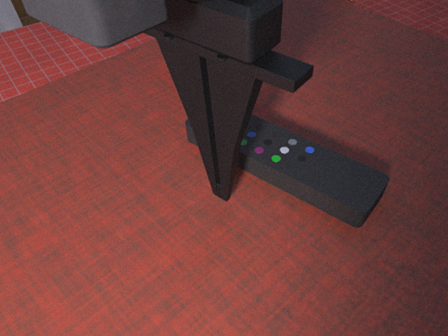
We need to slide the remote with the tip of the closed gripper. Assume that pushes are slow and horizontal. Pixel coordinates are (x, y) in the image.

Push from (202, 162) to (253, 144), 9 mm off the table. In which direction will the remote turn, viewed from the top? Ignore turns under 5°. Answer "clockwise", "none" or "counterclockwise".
clockwise

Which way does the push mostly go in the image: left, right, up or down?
right
